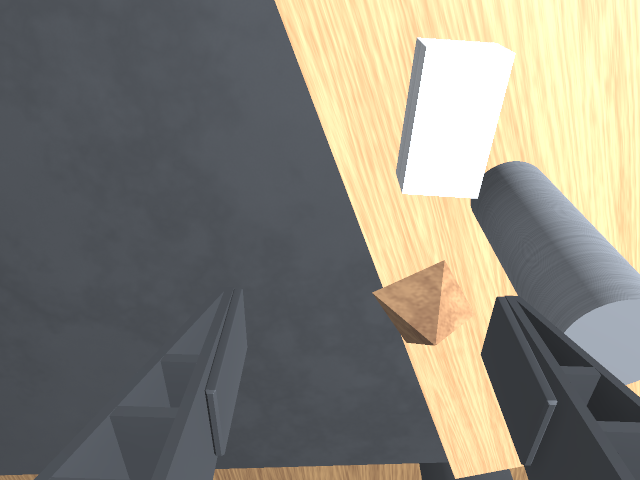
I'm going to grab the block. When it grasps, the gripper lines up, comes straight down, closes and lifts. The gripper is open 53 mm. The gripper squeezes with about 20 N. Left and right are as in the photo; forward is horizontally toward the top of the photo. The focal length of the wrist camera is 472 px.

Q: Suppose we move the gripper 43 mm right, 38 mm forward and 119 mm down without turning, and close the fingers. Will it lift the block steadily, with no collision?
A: Yes

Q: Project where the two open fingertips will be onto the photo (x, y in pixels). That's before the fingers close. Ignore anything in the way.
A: (393, 43) and (529, 47)
